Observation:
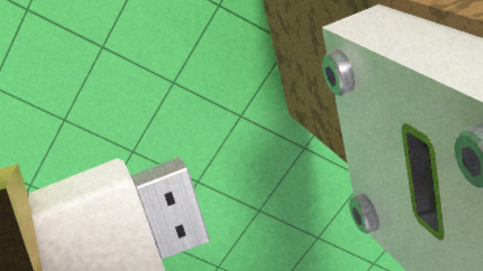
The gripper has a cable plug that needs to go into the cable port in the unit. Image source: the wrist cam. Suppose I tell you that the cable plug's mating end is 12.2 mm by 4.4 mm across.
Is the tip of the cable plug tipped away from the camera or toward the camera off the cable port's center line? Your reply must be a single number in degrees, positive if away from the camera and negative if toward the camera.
+2
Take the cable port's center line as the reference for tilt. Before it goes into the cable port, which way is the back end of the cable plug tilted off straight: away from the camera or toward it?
The back end is tilted 2° toward the camera.
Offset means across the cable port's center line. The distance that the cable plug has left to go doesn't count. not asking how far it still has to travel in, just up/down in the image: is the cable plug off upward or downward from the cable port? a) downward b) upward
b
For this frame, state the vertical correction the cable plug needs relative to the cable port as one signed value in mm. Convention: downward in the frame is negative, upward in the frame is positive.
-8 mm
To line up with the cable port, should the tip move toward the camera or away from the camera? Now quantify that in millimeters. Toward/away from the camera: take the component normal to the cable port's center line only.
Toward, 2 mm
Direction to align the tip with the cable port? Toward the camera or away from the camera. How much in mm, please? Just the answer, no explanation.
Toward, 2 mm
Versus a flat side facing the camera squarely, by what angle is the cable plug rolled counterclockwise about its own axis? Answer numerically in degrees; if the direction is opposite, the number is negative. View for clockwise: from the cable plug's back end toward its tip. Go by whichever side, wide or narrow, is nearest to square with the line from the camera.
-29
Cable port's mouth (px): (423, 182)
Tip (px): (195, 199)
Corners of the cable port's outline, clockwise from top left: (406, 130), (429, 144), (439, 234), (417, 215)
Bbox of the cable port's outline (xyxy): [406, 130, 439, 234]
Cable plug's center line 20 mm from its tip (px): (60, 250)
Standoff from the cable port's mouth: 27 mm
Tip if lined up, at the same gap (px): (217, 254)
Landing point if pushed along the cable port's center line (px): (392, 126)
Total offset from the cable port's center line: 8 mm
